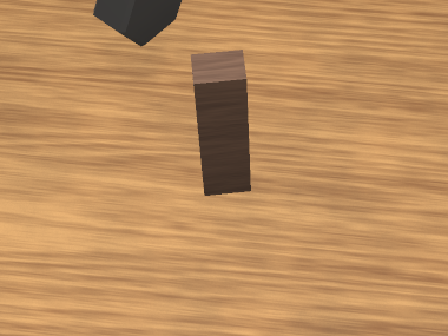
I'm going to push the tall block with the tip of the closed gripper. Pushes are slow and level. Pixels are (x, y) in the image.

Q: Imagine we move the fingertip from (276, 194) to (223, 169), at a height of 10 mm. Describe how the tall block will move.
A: It slides along with almost no turn.
